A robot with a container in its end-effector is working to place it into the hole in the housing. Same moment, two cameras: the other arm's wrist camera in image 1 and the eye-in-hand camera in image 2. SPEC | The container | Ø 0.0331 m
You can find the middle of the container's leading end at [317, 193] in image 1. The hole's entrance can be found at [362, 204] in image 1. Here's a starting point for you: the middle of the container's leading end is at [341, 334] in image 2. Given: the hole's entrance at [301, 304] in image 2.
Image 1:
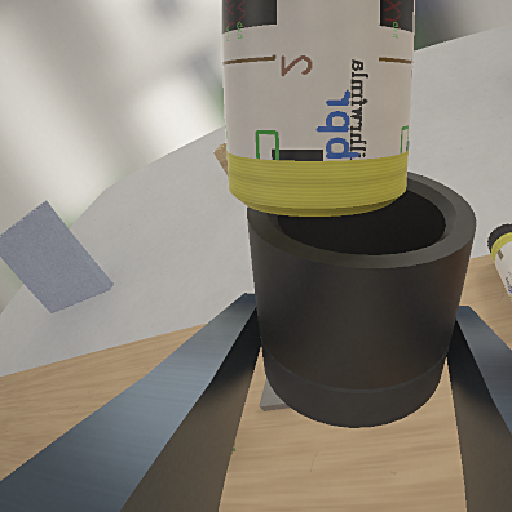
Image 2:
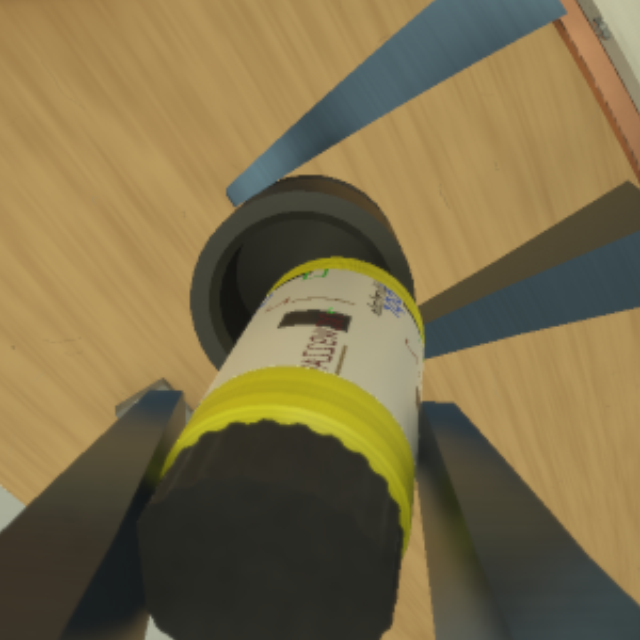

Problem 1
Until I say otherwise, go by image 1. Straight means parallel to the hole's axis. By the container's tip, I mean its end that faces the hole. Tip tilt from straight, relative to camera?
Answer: 9° toward the camera.
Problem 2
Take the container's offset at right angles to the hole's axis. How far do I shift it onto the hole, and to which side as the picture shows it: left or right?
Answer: 9 mm to the right
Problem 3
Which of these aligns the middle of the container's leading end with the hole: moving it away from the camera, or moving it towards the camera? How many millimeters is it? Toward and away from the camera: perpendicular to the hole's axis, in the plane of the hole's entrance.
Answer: away, 4 mm
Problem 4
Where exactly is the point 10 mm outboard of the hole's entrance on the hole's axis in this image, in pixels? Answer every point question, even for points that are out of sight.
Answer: [364, 158]
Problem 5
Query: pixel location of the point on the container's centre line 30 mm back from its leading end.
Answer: [318, 33]
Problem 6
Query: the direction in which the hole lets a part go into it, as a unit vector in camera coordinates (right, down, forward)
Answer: [-0.03, 0.78, 0.63]
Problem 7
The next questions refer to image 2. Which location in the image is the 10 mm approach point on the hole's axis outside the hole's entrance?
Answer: [299, 317]
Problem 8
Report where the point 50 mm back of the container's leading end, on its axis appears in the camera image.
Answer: [297, 470]
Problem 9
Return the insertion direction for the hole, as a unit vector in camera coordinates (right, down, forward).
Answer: [0.08, -0.38, 0.92]
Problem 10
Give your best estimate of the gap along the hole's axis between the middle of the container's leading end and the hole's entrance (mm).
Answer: 4 mm
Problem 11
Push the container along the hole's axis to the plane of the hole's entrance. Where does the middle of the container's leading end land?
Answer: [341, 328]
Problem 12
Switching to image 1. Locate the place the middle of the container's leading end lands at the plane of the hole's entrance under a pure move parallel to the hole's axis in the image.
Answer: [317, 211]
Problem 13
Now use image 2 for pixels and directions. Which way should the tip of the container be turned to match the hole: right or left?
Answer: Left
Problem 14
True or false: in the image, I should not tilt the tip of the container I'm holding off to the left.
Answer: False
